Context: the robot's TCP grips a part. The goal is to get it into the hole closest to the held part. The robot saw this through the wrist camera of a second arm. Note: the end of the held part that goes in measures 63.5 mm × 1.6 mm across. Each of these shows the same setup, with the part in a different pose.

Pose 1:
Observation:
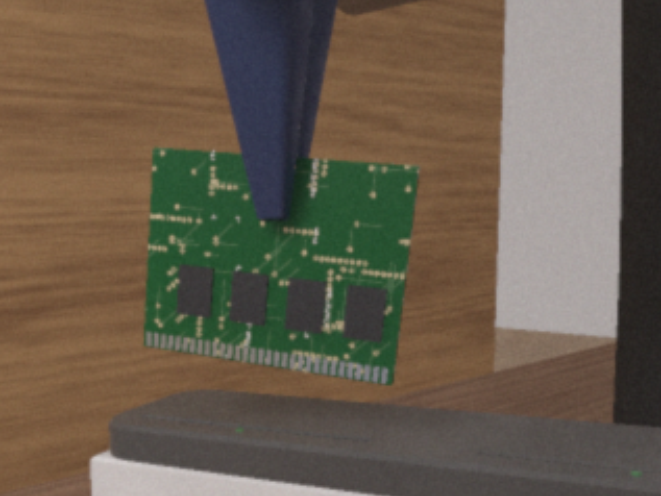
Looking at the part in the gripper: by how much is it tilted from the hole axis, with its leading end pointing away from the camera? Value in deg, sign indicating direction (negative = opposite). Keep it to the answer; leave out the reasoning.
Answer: 5

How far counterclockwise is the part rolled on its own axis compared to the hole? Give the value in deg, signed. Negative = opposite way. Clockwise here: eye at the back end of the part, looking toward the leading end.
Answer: 8

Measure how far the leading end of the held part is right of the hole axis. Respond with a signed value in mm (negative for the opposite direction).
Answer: 3.6
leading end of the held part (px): (262, 364)
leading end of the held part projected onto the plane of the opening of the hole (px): (263, 434)

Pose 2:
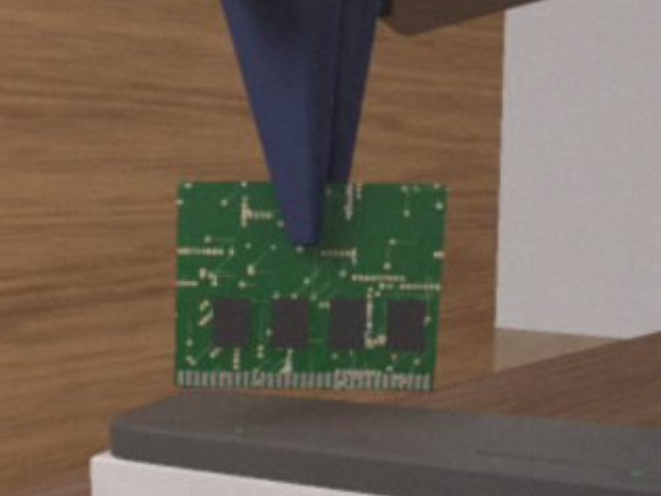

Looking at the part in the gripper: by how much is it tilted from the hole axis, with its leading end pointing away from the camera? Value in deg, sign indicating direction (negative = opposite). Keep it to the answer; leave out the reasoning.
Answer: -1

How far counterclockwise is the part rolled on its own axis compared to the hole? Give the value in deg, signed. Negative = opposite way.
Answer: 32

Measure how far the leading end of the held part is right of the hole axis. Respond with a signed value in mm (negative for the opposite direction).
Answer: 13.8
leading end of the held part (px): (303, 388)
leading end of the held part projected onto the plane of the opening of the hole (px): (303, 432)

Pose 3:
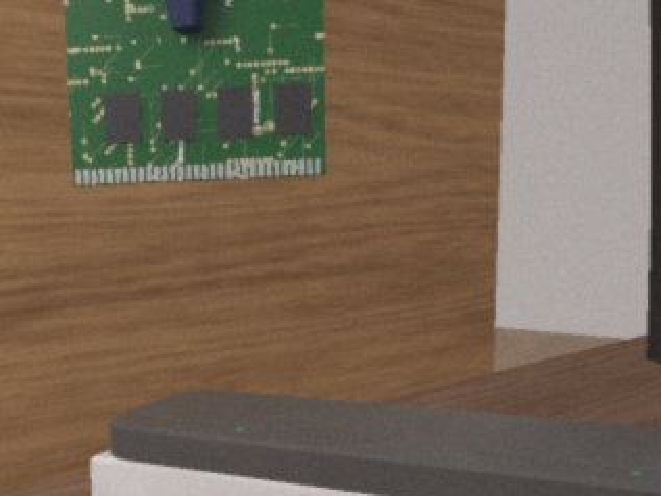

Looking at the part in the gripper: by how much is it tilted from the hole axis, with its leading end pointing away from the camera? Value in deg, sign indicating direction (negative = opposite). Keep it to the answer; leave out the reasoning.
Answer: -2

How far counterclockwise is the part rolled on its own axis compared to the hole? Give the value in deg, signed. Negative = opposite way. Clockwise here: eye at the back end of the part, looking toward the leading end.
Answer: 26

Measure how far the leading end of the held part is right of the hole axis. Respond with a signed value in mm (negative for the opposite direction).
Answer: -11.3
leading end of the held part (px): (198, 181)
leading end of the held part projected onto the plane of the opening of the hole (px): (204, 421)

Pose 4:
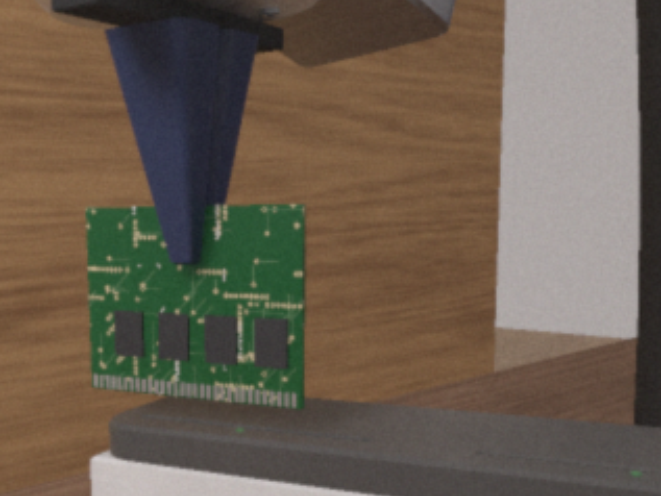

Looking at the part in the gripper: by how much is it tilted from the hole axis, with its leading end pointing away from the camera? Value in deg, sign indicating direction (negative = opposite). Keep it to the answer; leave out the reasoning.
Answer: 0

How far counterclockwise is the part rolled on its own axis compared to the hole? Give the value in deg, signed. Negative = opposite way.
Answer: 0

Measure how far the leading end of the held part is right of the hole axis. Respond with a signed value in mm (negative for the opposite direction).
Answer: -14.6
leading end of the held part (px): (191, 397)
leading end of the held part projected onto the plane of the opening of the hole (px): (191, 421)

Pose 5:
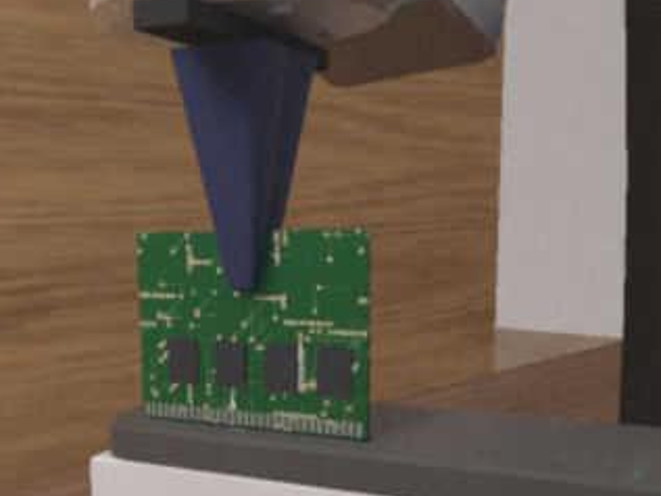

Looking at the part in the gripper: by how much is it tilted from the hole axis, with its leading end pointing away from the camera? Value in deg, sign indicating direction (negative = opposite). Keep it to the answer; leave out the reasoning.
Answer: 0

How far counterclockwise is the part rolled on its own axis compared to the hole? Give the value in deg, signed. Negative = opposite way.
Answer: 0

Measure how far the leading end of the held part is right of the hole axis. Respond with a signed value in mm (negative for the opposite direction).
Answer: 0.1
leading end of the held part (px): (248, 426)
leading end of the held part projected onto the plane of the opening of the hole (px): (248, 427)

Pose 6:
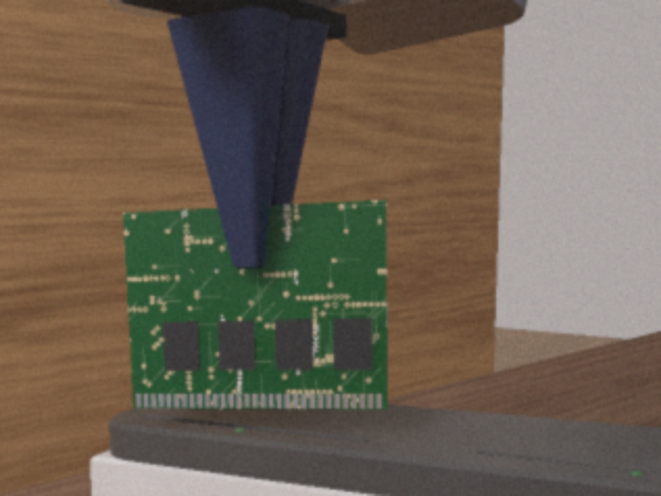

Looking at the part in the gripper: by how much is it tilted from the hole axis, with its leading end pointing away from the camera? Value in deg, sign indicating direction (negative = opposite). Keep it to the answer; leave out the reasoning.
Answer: -1

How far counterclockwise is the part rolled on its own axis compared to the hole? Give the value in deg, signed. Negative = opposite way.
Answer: 18

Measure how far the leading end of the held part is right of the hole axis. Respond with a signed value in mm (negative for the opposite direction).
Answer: 2.2
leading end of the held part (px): (256, 408)
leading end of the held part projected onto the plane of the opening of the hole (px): (257, 432)

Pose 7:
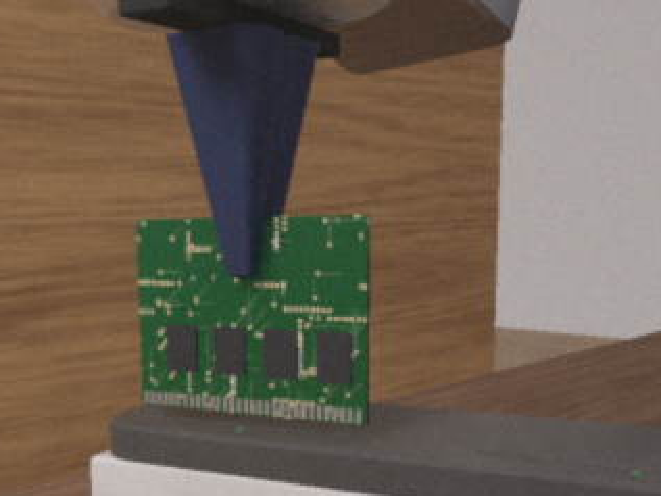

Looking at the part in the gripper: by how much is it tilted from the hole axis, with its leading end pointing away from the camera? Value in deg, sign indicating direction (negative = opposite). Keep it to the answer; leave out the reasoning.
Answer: 0

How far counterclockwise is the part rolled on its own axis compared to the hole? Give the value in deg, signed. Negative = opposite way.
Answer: 0

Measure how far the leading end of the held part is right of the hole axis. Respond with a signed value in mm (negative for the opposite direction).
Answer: 0.0
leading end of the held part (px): (248, 414)
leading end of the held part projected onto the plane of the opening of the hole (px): (248, 427)

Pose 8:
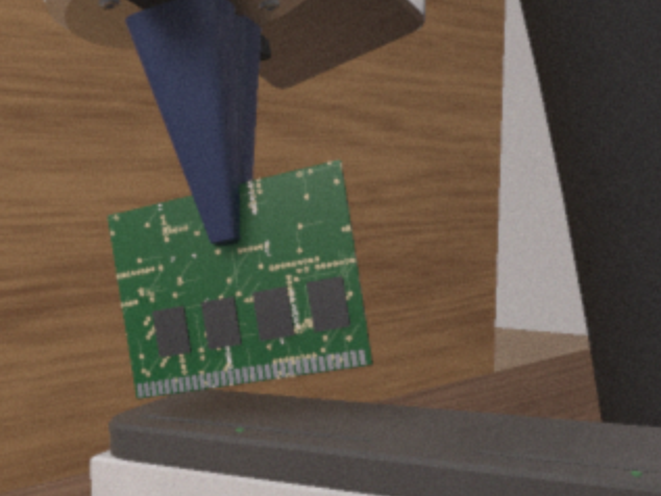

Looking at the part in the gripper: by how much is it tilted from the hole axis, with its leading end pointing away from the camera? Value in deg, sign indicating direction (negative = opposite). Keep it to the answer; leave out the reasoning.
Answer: -9

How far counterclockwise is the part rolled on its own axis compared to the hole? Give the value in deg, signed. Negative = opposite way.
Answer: 8

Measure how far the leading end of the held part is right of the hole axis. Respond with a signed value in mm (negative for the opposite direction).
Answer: 0.3
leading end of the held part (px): (248, 383)
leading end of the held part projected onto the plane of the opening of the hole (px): (249, 427)
